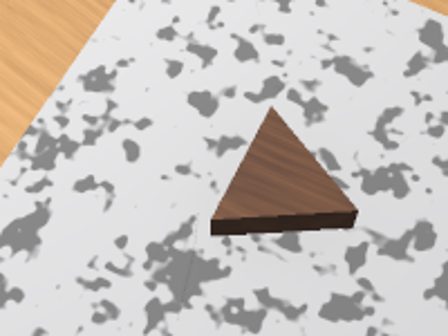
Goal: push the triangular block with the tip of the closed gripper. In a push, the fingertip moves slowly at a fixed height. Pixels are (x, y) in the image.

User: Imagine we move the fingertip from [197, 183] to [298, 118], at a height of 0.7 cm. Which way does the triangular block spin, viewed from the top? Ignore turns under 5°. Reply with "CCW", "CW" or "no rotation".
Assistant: CW
